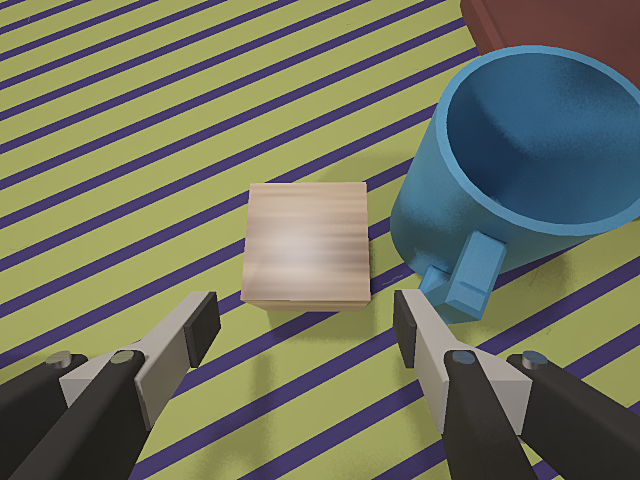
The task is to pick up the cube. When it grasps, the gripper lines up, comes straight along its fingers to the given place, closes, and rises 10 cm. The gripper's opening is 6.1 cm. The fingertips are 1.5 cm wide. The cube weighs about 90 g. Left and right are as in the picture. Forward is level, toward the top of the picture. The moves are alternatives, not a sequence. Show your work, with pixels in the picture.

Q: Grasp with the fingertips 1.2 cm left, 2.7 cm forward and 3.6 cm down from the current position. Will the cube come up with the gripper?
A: Open fingertips: (225, 259) and (350, 258)
Their height above the table: 3.4 cm
Way in: a finger hits the cube at (370, 298).
Answer: No

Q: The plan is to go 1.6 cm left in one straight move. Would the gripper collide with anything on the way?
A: Path of the gripper's tip: (305, 309) to (260, 310)
Height above the table: 7.0 cm to 7.0 cm
Nothing is in the way.
Answer: No
